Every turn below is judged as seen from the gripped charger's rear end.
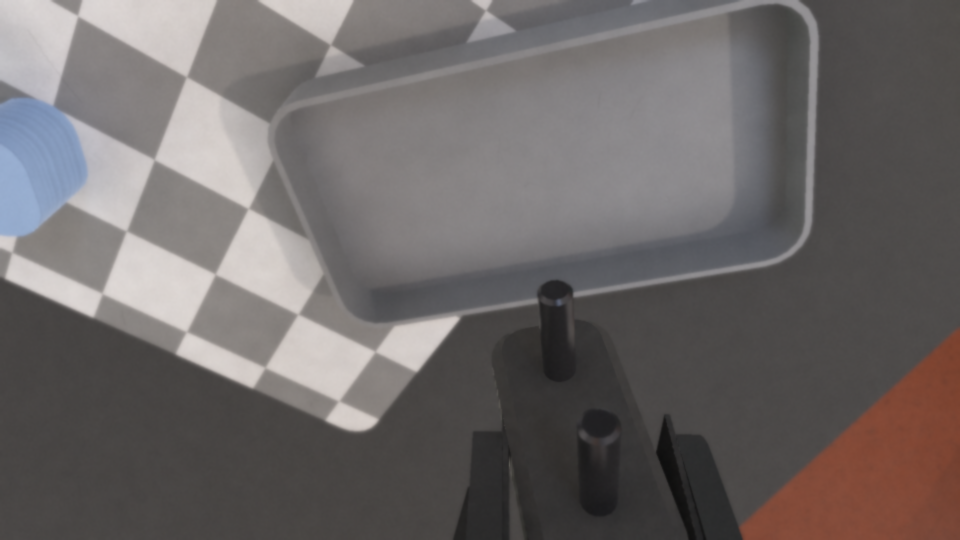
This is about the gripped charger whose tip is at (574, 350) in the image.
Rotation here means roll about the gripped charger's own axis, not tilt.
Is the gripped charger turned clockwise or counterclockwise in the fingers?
clockwise
